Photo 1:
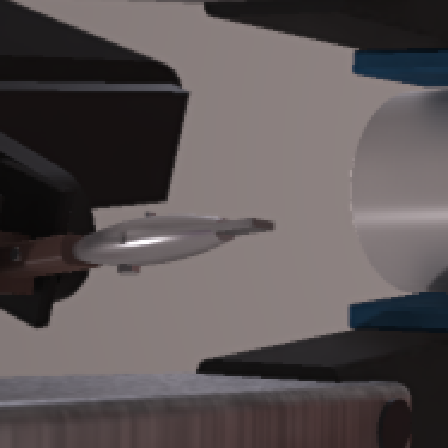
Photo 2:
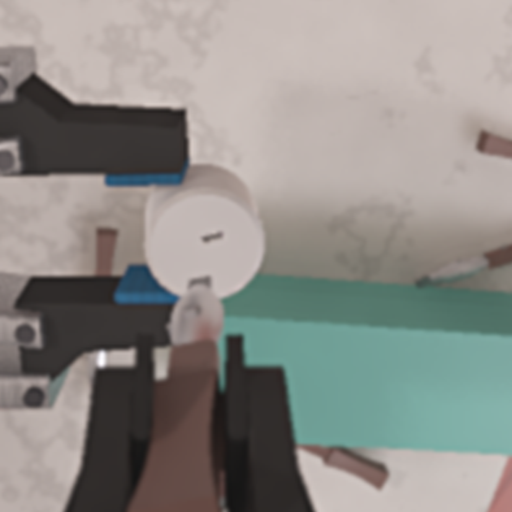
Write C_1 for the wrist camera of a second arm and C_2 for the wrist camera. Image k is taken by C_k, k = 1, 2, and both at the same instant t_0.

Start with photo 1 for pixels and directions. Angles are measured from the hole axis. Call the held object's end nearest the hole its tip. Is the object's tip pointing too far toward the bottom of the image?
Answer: No

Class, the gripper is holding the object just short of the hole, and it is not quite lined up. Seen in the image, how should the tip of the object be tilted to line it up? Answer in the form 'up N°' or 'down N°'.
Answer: down 6°

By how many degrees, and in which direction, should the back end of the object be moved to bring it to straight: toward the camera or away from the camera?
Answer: 4°, away from the camera

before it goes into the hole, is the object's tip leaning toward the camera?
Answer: no

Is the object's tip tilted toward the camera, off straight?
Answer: No.

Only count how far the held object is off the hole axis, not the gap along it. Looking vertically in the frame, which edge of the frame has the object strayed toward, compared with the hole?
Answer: The bottom edge

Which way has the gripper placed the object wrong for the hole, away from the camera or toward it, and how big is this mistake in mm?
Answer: Toward the camera, 3.2 mm.
